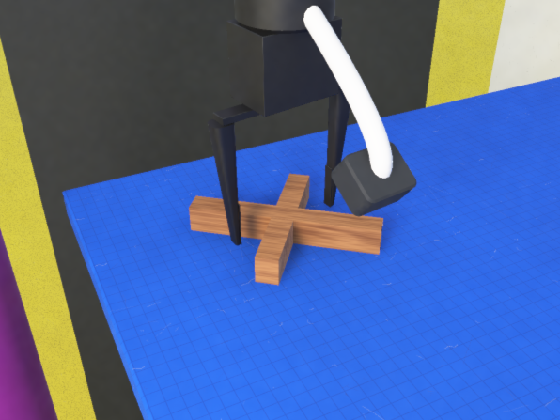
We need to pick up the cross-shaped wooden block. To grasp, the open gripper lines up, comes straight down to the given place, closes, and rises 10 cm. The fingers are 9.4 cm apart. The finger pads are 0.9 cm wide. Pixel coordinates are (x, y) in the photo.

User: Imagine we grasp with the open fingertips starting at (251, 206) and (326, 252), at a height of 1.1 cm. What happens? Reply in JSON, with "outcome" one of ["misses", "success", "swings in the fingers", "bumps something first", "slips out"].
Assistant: {"outcome": "success"}
